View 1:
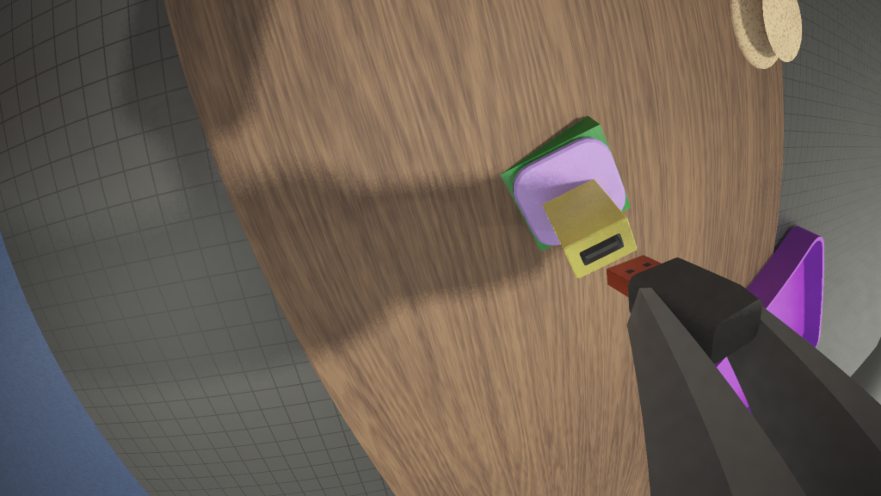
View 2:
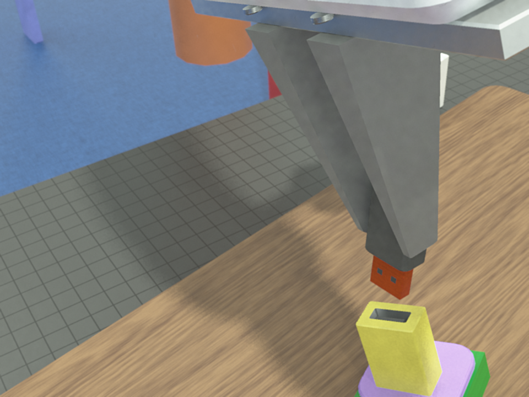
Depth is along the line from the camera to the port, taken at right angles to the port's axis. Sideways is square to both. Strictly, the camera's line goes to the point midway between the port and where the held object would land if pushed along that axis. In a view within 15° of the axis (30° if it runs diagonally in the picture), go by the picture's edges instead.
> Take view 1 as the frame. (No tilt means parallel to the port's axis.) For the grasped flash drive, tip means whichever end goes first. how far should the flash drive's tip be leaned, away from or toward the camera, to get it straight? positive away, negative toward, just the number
-5°
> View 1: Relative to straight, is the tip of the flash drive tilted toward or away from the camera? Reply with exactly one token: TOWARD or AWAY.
AWAY
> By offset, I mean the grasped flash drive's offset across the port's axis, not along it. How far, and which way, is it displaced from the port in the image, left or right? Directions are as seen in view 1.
2.6 mm right
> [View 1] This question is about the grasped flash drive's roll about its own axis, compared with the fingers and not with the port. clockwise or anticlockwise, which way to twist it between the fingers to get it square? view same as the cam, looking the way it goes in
clockwise
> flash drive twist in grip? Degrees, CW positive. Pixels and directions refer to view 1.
-13°
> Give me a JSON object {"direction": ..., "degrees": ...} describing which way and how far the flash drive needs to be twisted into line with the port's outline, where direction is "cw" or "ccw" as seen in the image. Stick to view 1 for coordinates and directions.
{"direction": "ccw", "degrees": 18}
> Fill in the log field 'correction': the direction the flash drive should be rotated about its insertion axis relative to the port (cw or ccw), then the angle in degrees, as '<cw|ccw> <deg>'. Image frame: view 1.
ccw 18
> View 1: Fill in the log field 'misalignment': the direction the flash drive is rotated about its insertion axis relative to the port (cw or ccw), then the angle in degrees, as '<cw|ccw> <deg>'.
cw 18
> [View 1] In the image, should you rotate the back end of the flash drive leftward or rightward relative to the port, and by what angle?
Leftward, 19°
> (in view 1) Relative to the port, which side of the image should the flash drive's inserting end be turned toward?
Right
